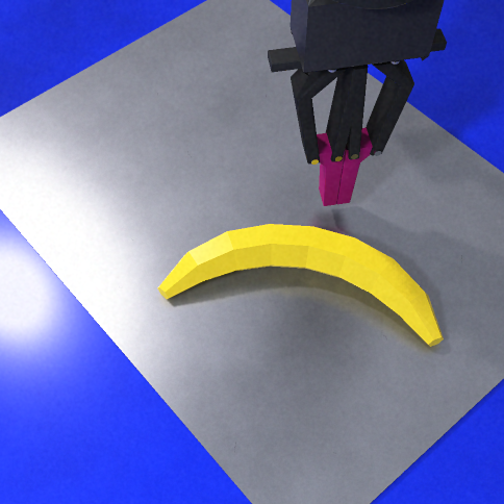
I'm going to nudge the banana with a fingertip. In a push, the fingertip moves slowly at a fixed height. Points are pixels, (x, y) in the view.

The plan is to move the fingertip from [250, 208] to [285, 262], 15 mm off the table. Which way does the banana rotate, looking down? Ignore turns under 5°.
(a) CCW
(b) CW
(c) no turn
a

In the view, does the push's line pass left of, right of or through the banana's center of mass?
Left of it

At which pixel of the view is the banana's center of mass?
[306, 263]

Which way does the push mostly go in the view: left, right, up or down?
down
